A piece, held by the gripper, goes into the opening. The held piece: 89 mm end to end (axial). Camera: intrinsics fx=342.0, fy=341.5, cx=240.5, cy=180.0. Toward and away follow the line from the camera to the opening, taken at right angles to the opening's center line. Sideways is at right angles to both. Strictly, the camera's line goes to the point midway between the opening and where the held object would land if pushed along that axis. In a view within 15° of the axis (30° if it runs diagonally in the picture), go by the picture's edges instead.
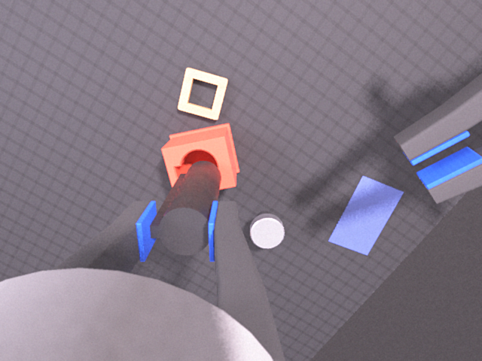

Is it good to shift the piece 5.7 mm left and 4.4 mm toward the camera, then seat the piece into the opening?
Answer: No. Roll the piece 11 degrees counterclockwise, as seen from its tail end. Then make that move, and push it straight in.
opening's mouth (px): (199, 168)
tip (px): (203, 177)
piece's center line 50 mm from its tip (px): (195, 202)
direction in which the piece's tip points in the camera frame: [0.00, -0.31, 0.95]
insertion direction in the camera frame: [0.00, -0.31, 0.95]
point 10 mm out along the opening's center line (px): (197, 172)
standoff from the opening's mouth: 3.7 mm
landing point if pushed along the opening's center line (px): (204, 176)
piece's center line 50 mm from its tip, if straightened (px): (195, 203)
